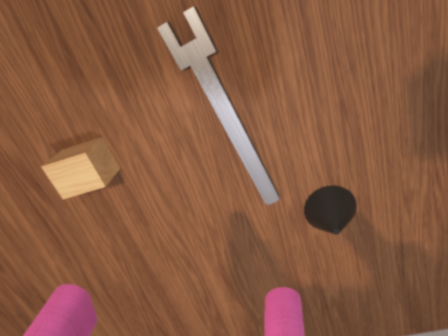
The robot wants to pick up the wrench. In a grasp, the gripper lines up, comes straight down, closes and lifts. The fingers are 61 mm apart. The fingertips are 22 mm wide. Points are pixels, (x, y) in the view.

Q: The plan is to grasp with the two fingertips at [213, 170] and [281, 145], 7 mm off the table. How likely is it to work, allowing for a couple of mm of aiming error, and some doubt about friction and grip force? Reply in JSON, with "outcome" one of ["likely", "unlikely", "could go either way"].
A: {"outcome": "could go either way"}
